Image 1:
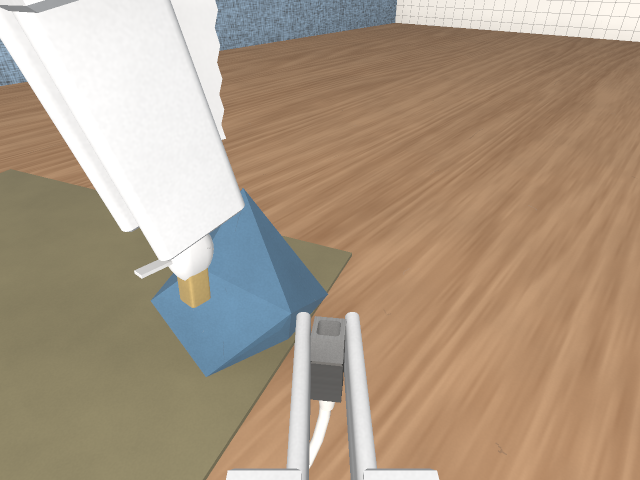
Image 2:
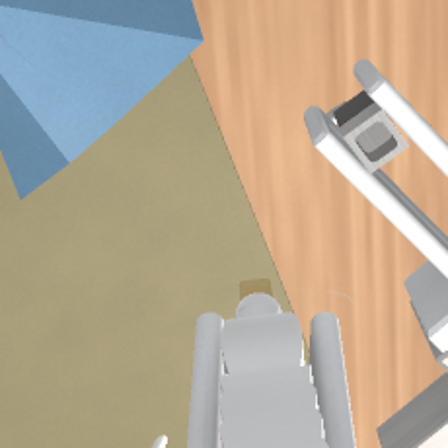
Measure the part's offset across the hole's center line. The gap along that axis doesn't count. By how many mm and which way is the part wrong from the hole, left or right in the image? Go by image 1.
34.0 mm left
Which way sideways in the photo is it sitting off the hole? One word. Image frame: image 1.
left
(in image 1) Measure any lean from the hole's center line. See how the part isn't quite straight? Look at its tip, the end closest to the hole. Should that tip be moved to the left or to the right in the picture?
Right
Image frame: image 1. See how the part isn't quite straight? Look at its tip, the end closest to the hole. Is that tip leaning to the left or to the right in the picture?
Left
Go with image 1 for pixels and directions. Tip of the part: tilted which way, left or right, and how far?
2° to the left
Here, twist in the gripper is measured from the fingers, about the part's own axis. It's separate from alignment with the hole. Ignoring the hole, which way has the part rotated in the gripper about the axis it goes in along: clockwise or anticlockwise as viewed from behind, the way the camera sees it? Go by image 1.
anticlockwise
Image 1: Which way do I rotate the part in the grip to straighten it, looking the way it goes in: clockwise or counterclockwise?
clockwise
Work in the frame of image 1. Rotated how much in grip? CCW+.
+6°
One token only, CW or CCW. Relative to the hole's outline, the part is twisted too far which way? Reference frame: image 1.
CW
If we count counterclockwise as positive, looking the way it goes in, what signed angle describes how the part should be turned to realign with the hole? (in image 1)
31°
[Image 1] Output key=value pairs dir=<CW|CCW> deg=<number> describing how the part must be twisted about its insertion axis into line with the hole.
dir=CCW deg=31
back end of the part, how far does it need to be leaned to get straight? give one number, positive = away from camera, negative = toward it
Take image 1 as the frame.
+3°
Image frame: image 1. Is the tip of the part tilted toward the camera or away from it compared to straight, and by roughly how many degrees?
Away from the camera, 3°
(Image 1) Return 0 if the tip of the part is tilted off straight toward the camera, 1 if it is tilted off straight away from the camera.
1
